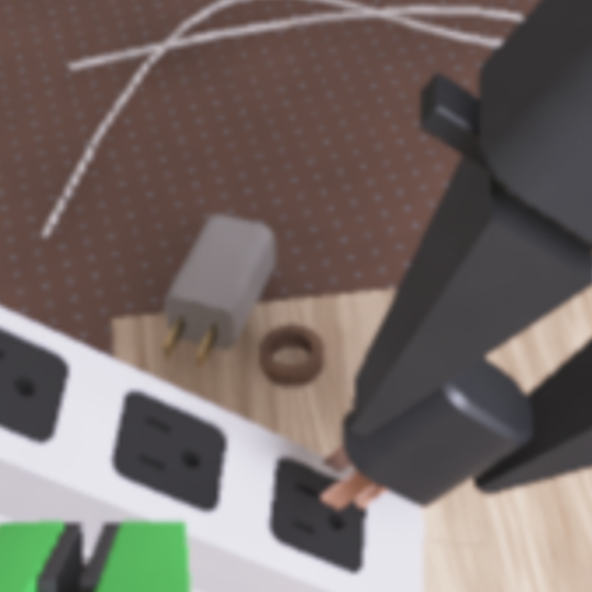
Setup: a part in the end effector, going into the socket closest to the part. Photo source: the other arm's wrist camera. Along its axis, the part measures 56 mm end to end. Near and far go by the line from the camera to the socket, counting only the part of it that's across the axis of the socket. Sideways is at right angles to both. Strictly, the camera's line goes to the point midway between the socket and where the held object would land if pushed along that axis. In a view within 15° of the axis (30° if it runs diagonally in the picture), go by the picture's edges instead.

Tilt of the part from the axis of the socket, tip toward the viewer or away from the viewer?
toward
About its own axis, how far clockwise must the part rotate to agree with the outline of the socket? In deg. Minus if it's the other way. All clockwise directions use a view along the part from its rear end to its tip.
0
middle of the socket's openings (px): (319,514)
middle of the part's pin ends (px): (344,492)
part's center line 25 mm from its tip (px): (405,448)
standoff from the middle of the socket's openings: 0.012 m
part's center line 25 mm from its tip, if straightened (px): (398,450)
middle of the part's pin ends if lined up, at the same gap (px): (344,495)
